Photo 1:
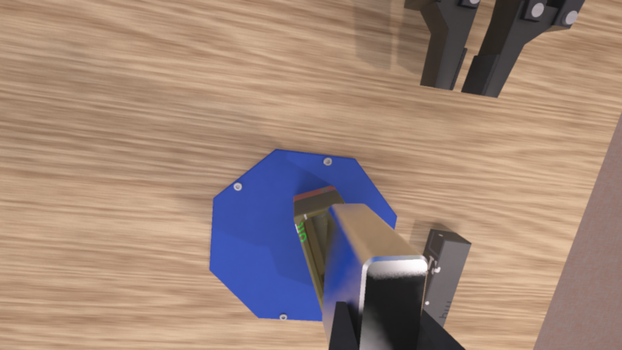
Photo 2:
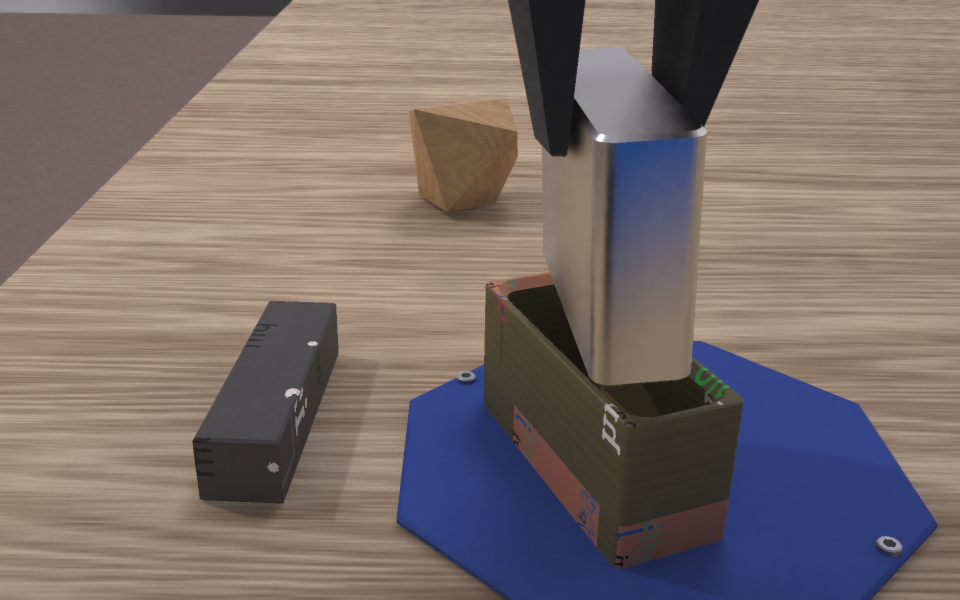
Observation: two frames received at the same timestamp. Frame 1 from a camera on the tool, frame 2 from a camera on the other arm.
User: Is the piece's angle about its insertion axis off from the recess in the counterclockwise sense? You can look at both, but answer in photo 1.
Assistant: No.
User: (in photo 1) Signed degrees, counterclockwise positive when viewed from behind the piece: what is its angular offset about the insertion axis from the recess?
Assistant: -17
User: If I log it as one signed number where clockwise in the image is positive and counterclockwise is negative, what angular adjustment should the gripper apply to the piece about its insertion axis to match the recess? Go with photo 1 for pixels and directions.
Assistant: -17°
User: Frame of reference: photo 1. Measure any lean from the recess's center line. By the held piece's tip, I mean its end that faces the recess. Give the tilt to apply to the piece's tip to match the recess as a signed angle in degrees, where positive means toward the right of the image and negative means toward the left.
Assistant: +3°
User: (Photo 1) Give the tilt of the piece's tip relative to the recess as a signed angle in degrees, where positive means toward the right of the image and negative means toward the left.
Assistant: -3°
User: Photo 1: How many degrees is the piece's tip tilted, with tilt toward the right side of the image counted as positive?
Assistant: -3°
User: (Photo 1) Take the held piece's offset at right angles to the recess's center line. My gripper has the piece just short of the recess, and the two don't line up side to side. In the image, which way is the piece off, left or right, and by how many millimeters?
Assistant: Right, 4.2 mm
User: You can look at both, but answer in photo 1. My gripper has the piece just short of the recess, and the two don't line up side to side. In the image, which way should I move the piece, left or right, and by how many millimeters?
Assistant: Left, 4.2 mm
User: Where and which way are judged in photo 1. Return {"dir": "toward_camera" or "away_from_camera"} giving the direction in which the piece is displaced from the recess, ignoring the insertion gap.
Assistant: {"dir": "toward_camera"}
